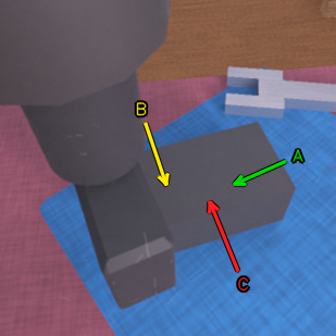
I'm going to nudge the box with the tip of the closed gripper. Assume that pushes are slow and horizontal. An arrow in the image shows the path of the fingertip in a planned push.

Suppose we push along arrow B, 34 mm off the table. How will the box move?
It slides, and turns counterclockwise by about 25° (seen from above).
